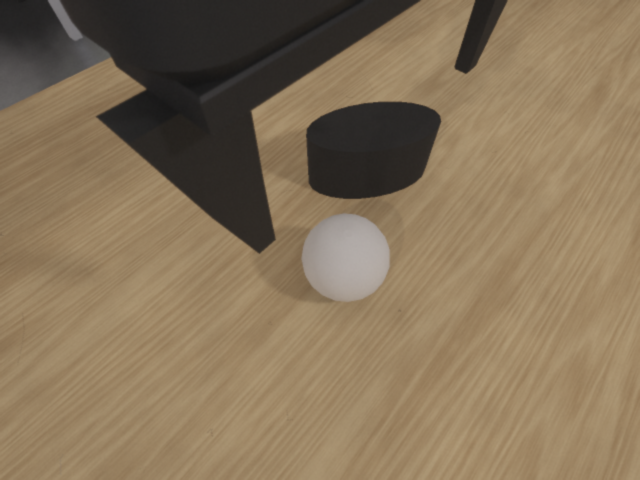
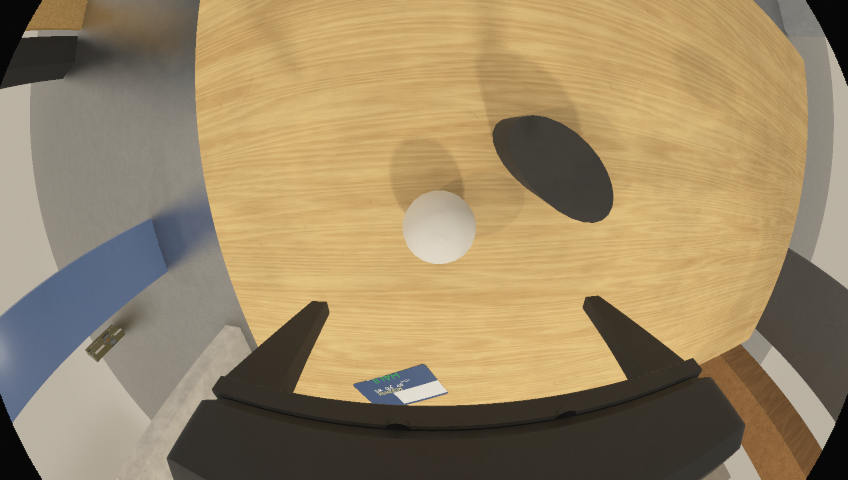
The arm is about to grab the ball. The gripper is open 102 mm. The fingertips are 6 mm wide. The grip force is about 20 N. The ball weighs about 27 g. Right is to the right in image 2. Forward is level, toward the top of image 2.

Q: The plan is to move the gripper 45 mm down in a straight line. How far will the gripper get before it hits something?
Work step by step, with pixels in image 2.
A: Path of the gripper's tip: (461, 309) to (453, 256)
Height above the table: 98 mm to 53 mm
Nothing is in the way.
Answer: All the way
